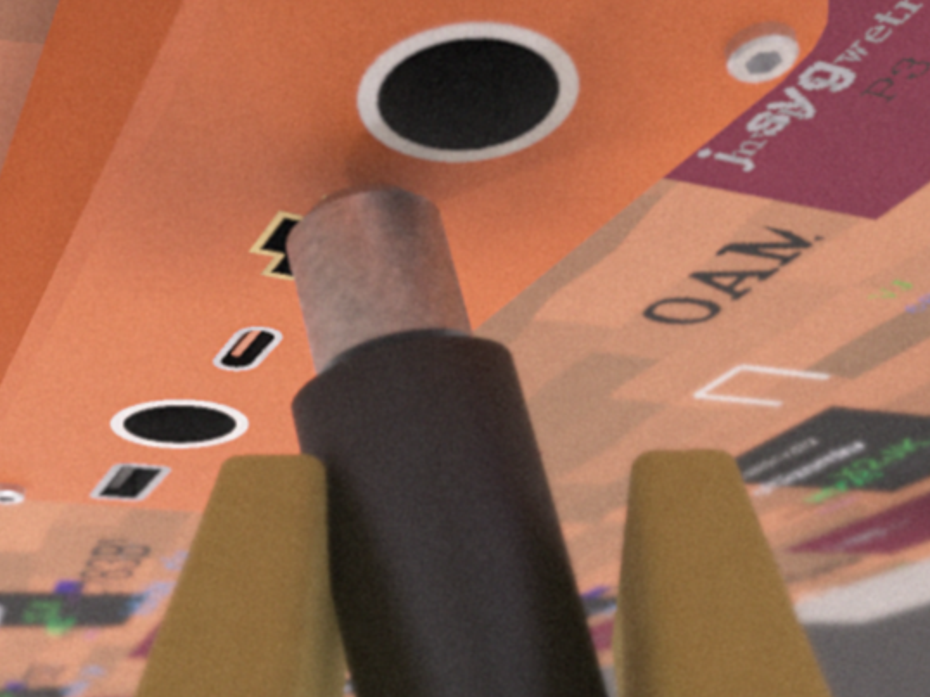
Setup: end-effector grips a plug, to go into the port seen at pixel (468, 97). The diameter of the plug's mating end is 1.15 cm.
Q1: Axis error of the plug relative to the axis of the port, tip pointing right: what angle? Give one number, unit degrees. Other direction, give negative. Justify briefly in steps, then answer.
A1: Tip at [359, 213]
30 mm back along its center line: [458, 608]
If it were straight, that would be at [386, 618]
The difference has a component of 72.5 px right
At about 15.31 px/mm, that's 72.5 / 15.31 = 4.7 mm
Its back end leans asin(4.7 / 30) = 9° that way, so its tip points left
=> -9
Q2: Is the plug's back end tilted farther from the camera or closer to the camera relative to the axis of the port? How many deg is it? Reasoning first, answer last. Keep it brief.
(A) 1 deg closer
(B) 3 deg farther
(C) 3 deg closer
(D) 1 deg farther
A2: If it were straight, the plug would be seen about 59° from end-on
It's seen about 60° from end-on
Its back end leans 60 - 59 = 1° farther from the camera, so its tip points closer to the camera
=> D
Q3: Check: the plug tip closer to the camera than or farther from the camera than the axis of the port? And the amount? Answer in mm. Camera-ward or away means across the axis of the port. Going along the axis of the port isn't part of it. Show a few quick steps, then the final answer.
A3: Tip at [359, 213], port at [468, 97]
Gap along the axis ≈ 2.4 mm
Pushed straight in, it lands at [357, 186]
Its miss has a component of 79.4 px farther from the camera
Scale that way ≈ 8.29 px/mm
Offset = 79.4 / 8.29 = 9.6 mm
=> Farther, 9.6 mm
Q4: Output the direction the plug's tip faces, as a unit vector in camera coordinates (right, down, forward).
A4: [-0.25, -0.93, 0.29]
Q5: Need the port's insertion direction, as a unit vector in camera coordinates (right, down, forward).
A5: [-0.09, -0.94, 0.32]
